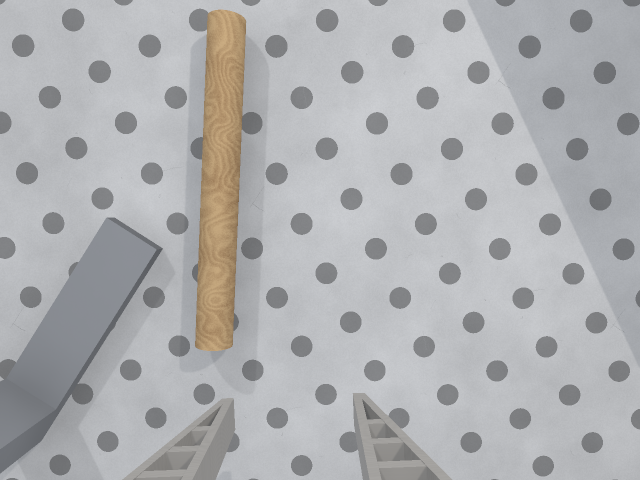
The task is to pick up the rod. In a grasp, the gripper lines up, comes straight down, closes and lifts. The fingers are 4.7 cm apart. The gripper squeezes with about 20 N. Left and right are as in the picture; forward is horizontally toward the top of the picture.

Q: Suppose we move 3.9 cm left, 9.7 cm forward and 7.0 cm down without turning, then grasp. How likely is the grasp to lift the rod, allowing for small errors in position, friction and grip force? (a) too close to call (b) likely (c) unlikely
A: b

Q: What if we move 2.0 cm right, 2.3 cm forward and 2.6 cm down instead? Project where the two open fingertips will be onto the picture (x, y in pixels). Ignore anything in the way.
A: (288, 338) and (391, 334)

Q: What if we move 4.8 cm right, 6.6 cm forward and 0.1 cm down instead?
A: (356, 245) and (476, 240)

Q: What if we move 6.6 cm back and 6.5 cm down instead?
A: (259, 475) and (343, 471)
